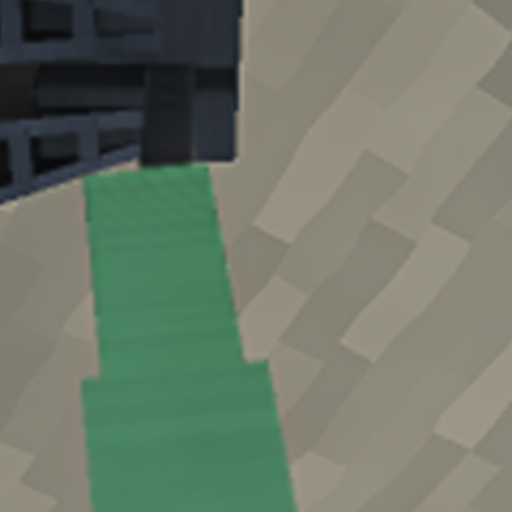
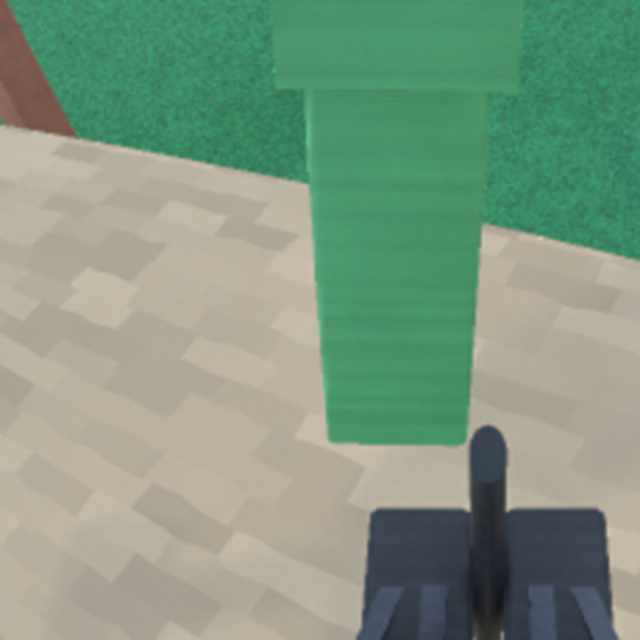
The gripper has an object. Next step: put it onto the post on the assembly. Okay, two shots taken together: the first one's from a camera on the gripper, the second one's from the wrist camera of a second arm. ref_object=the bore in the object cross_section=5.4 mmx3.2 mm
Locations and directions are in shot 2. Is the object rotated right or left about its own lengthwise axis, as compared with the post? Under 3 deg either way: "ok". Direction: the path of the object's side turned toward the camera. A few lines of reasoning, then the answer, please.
Across its leading end, its midline runs from (333,385) to (464,387)
Matched to the post, that would run from (334,383) to (464,389)
So it's rolled about 2° right
So: ok

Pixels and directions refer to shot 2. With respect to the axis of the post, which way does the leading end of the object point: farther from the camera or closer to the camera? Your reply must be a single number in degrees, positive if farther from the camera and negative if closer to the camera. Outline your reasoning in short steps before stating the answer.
If it were straight, the object would be seen about 40° from end-on
It's seen about 46° from end-on
Its back end leans 46 - 40 = 6° farther from the camera, so its leading end points closer to the camera
So: -6

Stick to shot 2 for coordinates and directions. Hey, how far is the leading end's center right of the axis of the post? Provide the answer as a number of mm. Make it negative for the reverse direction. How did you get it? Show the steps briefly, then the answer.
Leading end at (399,386), post at (487,453)
Gap along the axis ≈ 8.9 mm
Pushed straight on, it lands at (409,467)
Its miss has a component of 79.6 px left
Scale that way ≈ 14.29 px/mm
Offset = 79.6 / 14.29 = 5.6 mm
So: -5.6

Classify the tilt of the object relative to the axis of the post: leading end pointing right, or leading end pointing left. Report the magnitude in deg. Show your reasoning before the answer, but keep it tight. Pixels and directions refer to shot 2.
Leading end at (399,386)
20 mm back along its center line: (400,88)
If it were straight, that would be at (369,113)
The difference has a component of 30.8 px right
At about 20.95 px/mm, that's 30.8 / 20.95 = 1.5 mm
Its back end leans asin(1.5 / 20) = 4° that way, so its leading end points left
So: Left, 4 deg
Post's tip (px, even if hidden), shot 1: (164,190)
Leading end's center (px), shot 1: (147,203)
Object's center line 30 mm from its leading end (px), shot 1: (187,490)
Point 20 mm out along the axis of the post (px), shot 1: (157,341)
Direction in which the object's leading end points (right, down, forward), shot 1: [-0.12, -0.79, 0.60]
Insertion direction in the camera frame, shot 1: [0.01, -0.76, 0.65]
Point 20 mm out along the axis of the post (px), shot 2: (487,238)
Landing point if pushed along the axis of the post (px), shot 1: (151,141)
